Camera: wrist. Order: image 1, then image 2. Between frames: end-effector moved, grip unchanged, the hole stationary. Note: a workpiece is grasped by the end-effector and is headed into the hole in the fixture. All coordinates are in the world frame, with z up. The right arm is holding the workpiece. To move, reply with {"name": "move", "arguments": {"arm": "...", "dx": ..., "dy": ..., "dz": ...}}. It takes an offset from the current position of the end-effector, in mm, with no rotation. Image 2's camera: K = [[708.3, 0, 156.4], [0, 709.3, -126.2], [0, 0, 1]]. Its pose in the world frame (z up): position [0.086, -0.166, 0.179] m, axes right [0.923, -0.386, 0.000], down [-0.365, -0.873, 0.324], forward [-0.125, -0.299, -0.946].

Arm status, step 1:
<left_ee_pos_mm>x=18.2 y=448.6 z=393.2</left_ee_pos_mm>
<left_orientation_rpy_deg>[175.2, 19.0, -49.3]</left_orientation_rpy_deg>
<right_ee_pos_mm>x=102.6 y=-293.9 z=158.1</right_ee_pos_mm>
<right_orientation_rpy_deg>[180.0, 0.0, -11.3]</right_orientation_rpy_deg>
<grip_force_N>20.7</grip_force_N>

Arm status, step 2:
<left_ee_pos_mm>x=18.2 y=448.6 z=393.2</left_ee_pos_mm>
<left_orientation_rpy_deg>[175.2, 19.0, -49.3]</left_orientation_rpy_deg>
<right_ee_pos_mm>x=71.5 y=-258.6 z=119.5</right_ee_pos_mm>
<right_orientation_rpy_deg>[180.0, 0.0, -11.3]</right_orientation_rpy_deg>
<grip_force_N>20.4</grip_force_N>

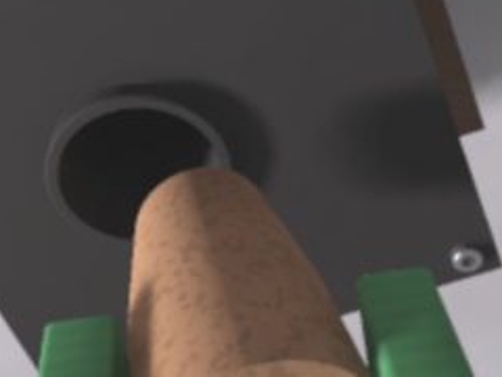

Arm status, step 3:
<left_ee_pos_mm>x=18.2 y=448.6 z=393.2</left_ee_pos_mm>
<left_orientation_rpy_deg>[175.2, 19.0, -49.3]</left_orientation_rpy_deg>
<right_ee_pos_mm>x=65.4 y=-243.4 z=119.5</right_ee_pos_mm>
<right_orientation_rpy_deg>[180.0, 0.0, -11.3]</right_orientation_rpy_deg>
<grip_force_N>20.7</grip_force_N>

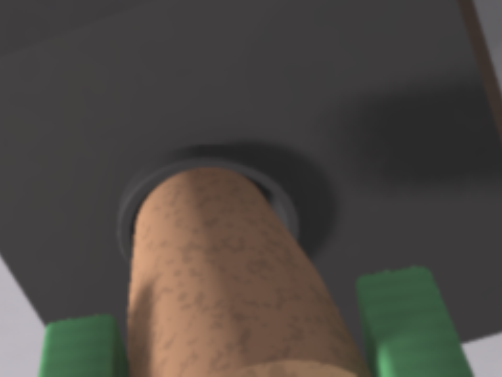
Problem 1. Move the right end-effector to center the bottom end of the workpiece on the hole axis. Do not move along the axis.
{"name": "move", "arguments": {"arm": "right", "dx": -2.7, "dy": -11.5, "dz": 0.0}}

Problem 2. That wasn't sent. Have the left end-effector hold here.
{"name": "move", "arguments": {"arm": "left", "dx": 0.0, "dy": 0.0, "dz": 0.0}}
